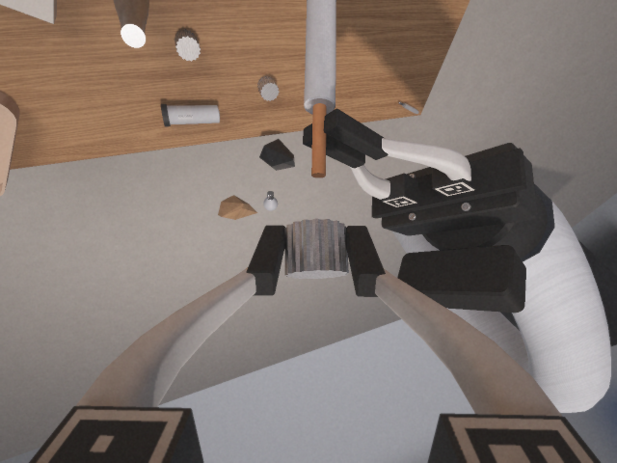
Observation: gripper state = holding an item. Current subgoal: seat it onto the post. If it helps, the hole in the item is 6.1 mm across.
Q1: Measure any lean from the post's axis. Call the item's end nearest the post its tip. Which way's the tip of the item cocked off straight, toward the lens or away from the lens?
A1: Away
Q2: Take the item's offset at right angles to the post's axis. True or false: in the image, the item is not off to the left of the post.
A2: False
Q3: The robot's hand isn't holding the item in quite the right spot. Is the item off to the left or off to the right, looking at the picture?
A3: It's off to the left.
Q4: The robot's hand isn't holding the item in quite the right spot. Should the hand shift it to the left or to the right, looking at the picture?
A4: It should shift it to the right.
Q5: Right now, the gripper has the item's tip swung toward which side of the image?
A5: Left
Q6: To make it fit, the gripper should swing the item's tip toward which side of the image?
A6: Right
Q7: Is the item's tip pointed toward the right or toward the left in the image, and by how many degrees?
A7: Toward the left, 3°
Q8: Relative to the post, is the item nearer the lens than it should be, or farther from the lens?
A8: Nearer
